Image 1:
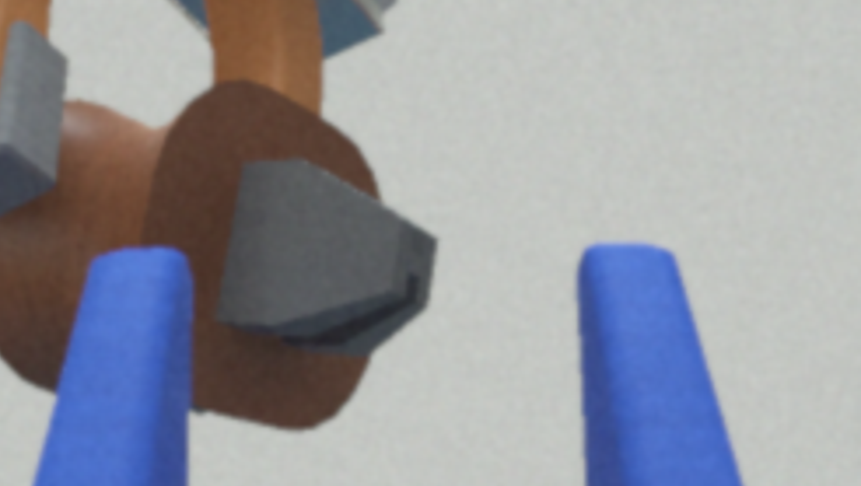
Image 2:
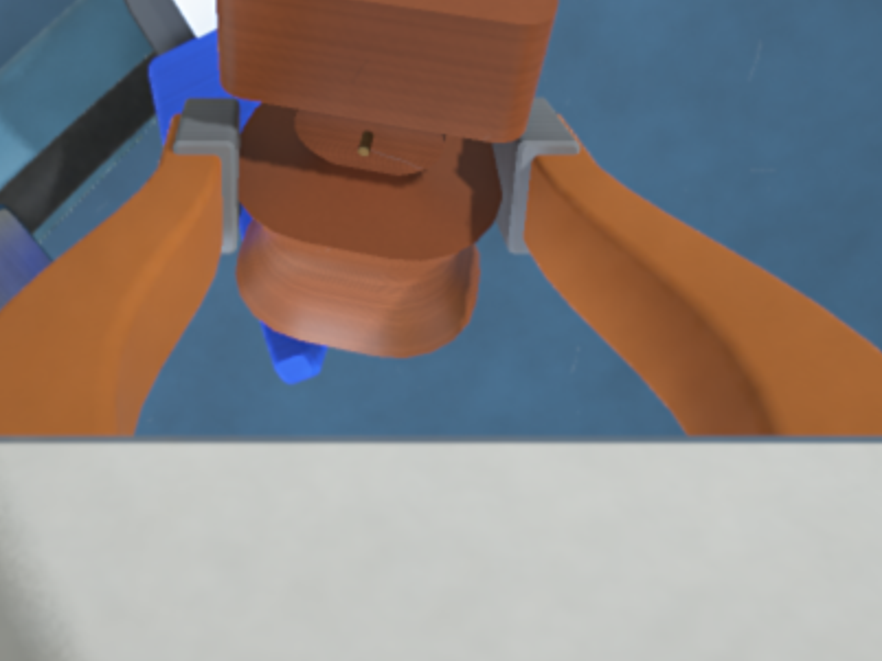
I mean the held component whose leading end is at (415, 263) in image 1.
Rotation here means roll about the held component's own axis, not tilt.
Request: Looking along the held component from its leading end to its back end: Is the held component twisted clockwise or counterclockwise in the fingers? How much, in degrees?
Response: 14 deg counterclockwise
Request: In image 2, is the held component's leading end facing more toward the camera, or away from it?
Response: away
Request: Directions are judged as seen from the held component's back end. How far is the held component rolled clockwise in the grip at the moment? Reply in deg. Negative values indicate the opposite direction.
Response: 14
